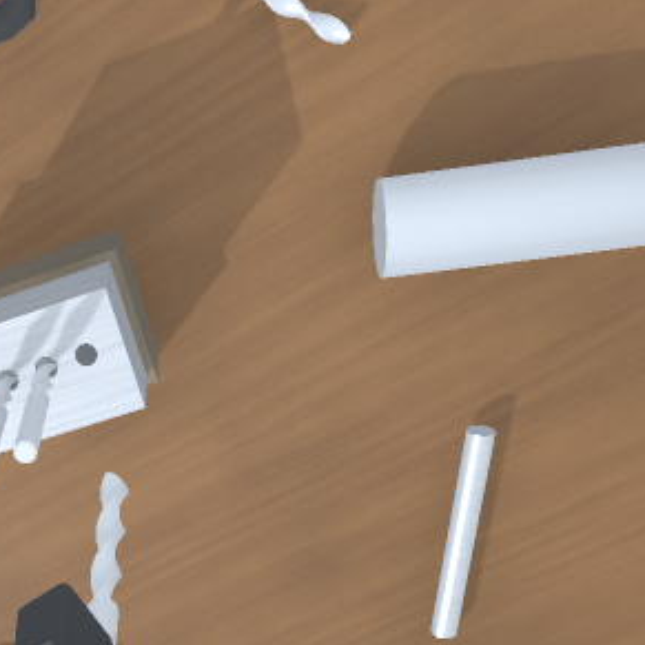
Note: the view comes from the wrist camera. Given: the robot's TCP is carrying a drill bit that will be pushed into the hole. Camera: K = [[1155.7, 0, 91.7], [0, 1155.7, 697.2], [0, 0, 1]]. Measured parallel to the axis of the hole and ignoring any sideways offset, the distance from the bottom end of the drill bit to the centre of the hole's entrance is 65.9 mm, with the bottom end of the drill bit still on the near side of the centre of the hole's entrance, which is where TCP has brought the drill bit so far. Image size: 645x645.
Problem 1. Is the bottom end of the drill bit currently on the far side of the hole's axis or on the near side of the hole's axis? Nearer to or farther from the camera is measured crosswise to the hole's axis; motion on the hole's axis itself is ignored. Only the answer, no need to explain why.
Near side
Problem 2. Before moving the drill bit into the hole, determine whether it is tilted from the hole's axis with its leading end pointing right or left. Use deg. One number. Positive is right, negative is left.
0
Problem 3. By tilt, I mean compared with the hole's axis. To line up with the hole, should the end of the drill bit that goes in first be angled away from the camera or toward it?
away
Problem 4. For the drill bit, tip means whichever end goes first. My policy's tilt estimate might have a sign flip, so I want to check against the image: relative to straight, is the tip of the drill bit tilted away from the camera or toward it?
The tip is tilted toward the camera.
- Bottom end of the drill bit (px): (115, 481)
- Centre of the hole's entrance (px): (86, 354)
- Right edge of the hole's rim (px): (97, 356)
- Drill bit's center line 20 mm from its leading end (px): (107, 562)
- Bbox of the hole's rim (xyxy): [74, 343, 97, 365]
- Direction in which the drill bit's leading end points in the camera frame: [0.07, -0.67, 0.74]
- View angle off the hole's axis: 19°
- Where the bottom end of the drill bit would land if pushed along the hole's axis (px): (129, 333)
